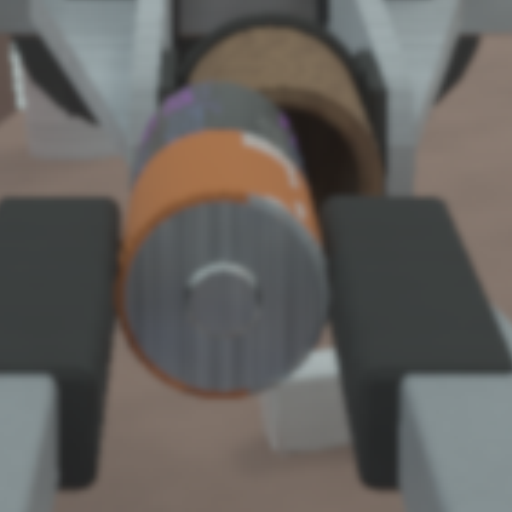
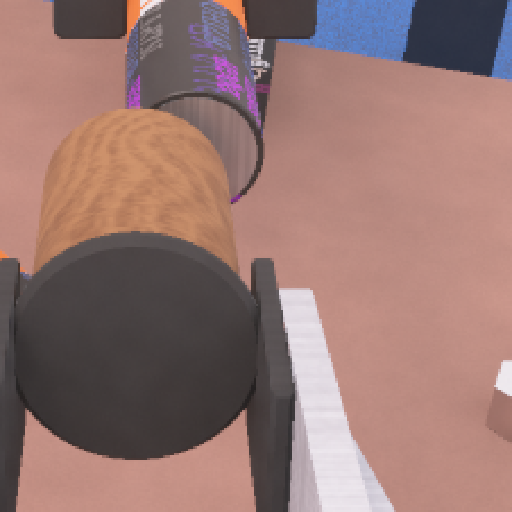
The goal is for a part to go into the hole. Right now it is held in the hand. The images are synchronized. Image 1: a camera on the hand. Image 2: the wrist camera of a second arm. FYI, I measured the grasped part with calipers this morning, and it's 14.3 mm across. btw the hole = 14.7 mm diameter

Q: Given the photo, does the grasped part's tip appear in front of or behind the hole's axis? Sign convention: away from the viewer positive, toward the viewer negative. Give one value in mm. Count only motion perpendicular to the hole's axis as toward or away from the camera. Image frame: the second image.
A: -2.9
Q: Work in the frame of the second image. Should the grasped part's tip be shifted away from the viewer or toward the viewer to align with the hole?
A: away
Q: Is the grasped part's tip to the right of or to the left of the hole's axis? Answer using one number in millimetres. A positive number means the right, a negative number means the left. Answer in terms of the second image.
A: +6.1
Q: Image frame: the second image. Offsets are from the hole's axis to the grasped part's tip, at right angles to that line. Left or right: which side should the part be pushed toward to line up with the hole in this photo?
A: left
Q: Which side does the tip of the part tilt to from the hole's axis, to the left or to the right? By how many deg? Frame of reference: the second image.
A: 0 degrees
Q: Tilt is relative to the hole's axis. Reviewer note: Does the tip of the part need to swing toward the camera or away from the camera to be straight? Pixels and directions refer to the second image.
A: The tip needs to swing 3° toward the camera.
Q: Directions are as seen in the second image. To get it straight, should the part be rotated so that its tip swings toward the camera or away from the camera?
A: Toward the camera
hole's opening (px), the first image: (281, 185)
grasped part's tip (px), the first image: (217, 158)
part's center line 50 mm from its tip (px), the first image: (222, 297)
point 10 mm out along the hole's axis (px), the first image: (286, 214)
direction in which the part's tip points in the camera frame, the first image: [0.00, -0.20, 0.98]
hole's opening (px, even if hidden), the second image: (135, 194)
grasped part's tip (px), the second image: (194, 155)
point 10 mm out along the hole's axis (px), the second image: (135, 155)
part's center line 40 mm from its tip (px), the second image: (184, 10)
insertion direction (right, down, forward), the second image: [0.00, 0.47, -0.88]
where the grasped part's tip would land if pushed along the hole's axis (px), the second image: (195, 165)
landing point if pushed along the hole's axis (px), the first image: (217, 152)
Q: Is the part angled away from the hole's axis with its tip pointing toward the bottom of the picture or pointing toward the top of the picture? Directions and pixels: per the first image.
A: down
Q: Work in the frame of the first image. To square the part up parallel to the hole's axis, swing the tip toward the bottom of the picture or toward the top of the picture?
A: up
